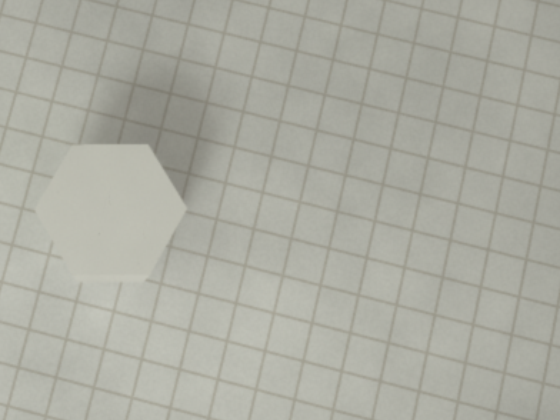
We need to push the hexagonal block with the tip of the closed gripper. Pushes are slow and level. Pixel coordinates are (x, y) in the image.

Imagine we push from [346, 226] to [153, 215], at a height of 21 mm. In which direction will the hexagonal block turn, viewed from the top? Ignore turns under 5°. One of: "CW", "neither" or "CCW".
neither
